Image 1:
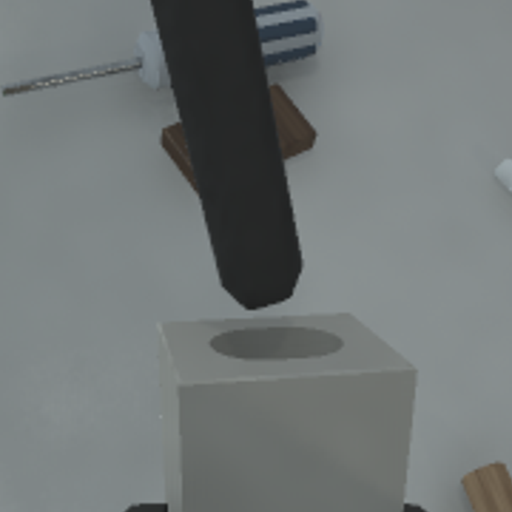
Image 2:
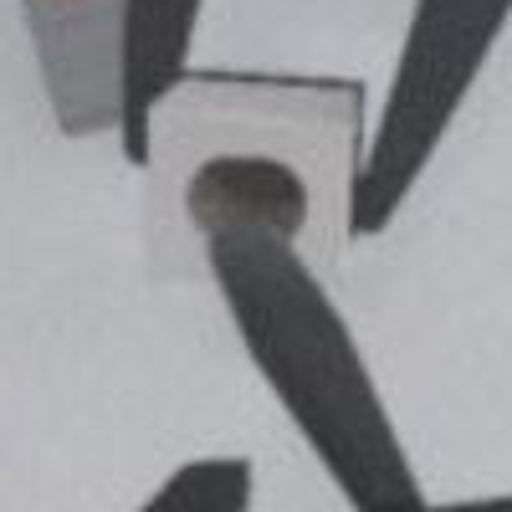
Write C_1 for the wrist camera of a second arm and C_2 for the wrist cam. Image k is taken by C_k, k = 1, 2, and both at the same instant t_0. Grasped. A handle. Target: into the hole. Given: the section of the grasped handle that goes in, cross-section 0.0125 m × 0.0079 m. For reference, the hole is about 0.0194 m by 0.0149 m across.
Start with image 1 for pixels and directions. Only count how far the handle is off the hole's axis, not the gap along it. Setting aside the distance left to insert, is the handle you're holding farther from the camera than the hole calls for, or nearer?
Farther

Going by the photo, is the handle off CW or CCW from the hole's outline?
It's off 6° CCW.

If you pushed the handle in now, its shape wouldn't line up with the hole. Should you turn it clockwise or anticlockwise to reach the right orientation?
Turn it clockwise.

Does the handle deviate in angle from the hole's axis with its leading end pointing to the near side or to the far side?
Far side

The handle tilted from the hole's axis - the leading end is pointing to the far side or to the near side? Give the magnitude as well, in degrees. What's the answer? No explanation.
Far side, 4 deg

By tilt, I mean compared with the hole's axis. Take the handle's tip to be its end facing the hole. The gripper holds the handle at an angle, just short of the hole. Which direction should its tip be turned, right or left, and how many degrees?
Left, 13 degrees

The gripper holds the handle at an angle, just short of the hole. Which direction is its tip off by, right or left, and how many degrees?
Right, 13 degrees

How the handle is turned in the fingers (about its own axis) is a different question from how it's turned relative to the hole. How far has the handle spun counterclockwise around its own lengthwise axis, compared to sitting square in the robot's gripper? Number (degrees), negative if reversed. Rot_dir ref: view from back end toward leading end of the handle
0

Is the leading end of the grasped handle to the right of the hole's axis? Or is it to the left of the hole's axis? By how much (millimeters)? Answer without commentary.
Left, 1.4 mm
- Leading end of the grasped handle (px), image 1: (268, 300)
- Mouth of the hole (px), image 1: (276, 342)
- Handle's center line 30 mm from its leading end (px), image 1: (219, 82)
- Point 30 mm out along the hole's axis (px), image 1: (281, 117)
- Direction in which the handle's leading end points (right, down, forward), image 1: [0.21, 0.86, 0.47]
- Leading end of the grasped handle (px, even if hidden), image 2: (243, 242)
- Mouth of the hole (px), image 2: (246, 202)
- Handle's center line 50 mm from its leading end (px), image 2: (297, 339)
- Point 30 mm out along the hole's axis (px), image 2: (224, 250)
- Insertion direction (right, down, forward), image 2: [0.02, -0.30, 0.95]
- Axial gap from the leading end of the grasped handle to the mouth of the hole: 4.8 mm
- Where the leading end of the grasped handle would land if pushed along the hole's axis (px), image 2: (246, 235)
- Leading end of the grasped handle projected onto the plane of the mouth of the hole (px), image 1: (267, 332)

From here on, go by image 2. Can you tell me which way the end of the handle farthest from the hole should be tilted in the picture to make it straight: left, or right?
Left

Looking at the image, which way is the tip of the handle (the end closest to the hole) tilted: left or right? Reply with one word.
left
